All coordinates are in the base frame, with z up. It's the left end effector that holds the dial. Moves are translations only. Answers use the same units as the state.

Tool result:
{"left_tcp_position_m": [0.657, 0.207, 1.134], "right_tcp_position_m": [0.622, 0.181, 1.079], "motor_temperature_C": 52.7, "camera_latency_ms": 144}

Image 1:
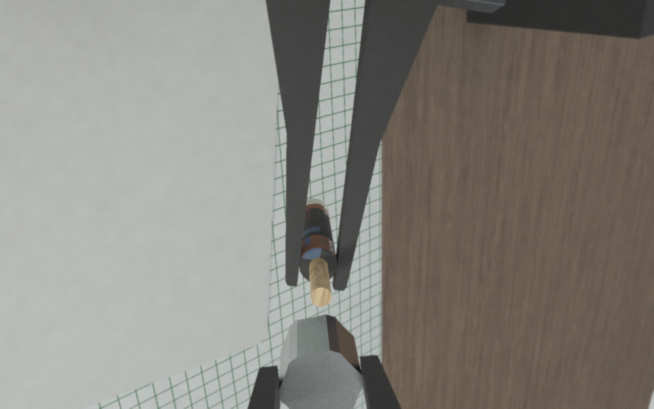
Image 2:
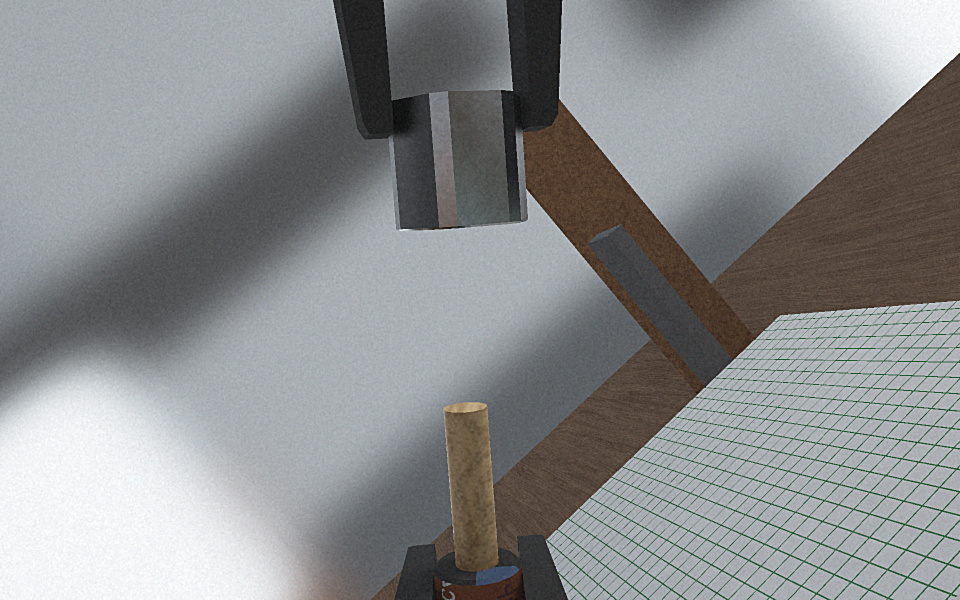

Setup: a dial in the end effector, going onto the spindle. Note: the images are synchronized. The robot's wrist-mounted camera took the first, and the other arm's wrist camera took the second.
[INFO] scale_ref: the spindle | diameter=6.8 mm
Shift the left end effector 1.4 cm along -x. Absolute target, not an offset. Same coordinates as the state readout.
[0.643, 0.207, 1.134]
